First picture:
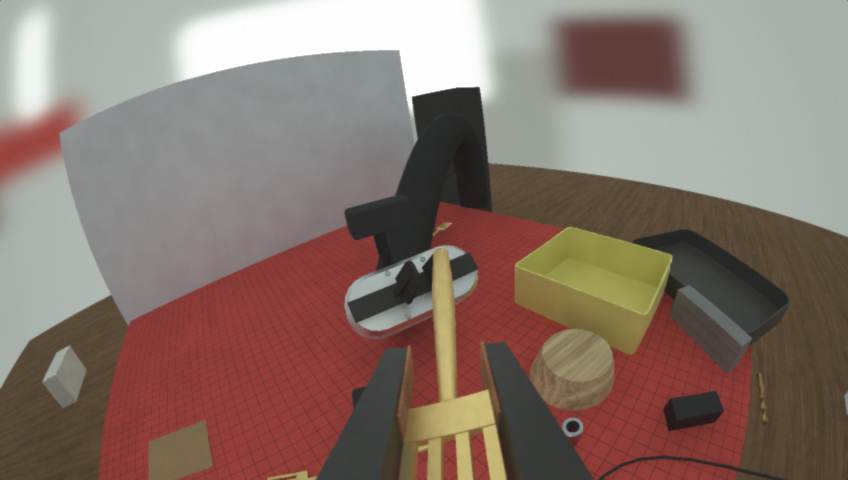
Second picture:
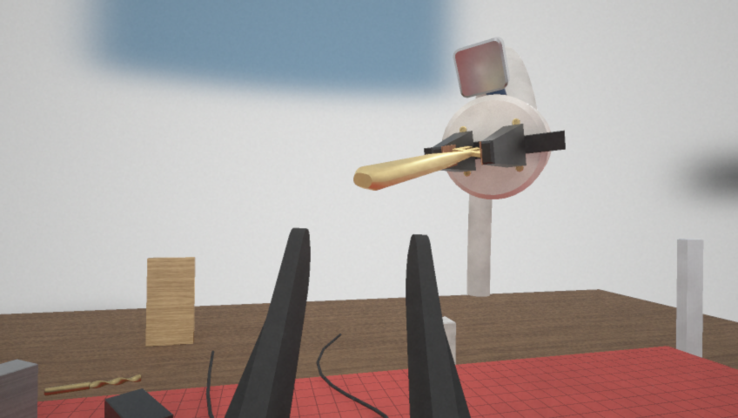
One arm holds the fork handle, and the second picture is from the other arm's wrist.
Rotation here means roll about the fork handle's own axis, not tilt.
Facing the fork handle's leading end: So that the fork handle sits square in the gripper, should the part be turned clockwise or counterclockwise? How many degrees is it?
16 degrees counterclockwise

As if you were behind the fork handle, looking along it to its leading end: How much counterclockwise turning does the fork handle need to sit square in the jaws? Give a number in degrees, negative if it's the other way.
-16

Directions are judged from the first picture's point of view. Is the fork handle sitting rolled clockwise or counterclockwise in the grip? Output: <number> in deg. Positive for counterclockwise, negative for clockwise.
16

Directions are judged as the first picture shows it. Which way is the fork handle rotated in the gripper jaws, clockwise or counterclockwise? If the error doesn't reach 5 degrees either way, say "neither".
Counterclockwise

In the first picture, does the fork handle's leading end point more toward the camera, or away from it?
Away
